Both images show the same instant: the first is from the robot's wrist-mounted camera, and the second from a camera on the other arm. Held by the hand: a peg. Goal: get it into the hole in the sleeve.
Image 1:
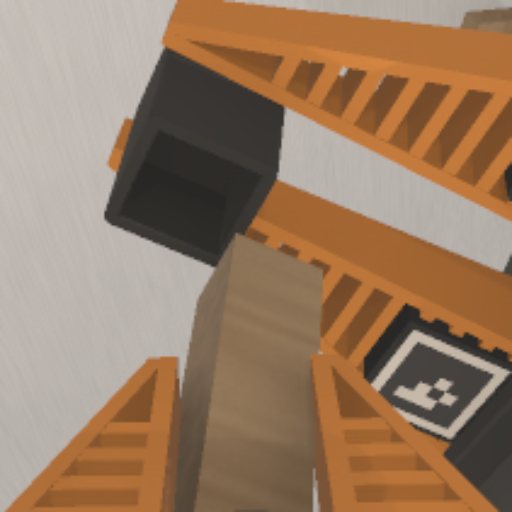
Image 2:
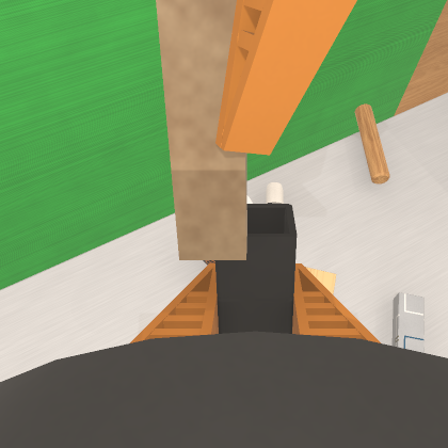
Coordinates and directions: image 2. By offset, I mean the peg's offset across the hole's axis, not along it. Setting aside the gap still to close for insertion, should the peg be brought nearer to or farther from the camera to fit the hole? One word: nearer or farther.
farther

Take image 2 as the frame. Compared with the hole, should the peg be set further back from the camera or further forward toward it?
Further back

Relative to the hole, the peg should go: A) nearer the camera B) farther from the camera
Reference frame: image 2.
B

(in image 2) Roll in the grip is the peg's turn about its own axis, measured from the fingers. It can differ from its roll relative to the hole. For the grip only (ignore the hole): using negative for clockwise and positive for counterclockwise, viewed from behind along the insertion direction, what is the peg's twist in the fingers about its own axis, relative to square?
-25.6°

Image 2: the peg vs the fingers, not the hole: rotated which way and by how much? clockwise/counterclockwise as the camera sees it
clockwise, 25.6°

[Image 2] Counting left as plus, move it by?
-7.6 mm

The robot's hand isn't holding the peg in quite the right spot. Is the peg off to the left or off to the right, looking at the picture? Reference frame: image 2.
It's off to the left.
